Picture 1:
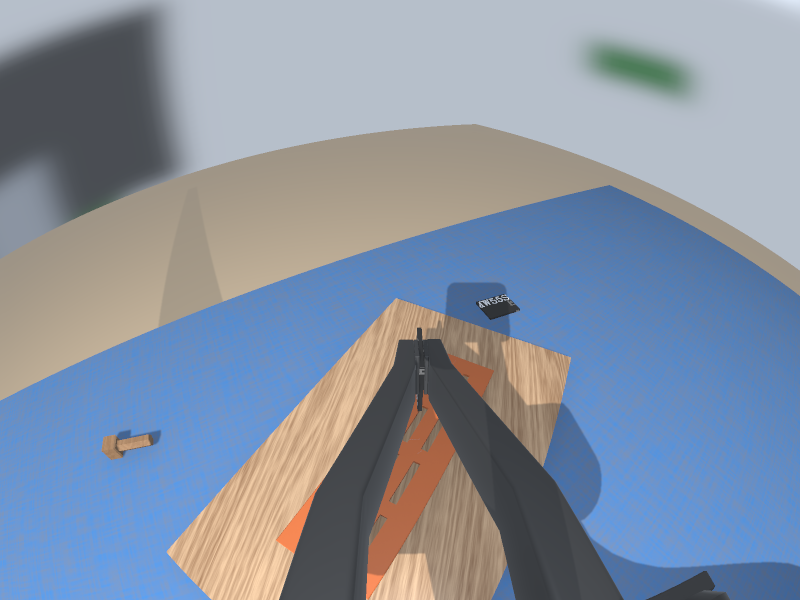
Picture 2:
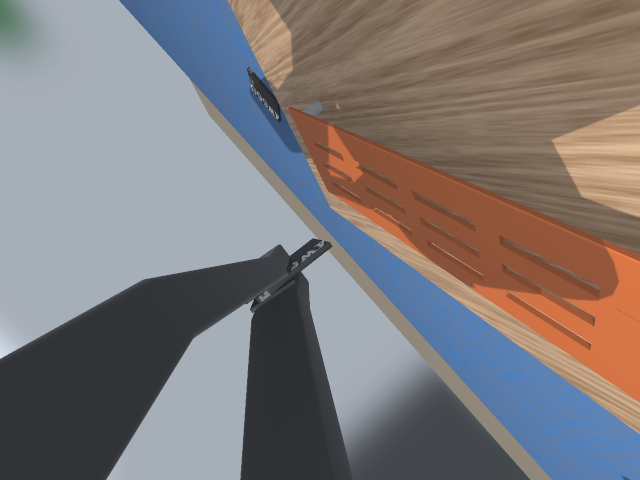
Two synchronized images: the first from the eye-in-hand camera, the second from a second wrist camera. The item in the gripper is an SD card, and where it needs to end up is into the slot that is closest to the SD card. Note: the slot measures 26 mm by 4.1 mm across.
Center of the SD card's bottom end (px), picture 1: (418, 391)
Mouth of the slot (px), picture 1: (415, 423)
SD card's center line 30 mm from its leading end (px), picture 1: (420, 349)
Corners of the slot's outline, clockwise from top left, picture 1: (422, 405), (428, 408), (407, 442), (400, 439)
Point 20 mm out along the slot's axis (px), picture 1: (415, 403)
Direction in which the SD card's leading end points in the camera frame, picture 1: [-0.01, 0.78, 0.62]
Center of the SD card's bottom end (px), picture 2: (322, 241)
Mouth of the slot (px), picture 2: (382, 198)
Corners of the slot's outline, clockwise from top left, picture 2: (362, 183), (403, 206), (406, 214), (365, 190)
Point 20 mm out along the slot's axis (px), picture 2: (343, 228)
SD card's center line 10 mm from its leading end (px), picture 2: (301, 257)
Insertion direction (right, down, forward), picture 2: [0.78, -0.60, 0.17]
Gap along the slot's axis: 30 mm
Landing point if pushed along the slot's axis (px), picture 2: (381, 195)
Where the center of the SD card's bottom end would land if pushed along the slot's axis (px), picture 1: (416, 423)
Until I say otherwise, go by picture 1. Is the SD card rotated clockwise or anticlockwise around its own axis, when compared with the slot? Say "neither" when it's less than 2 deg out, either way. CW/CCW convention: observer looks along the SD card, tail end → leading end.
Anticlockwise
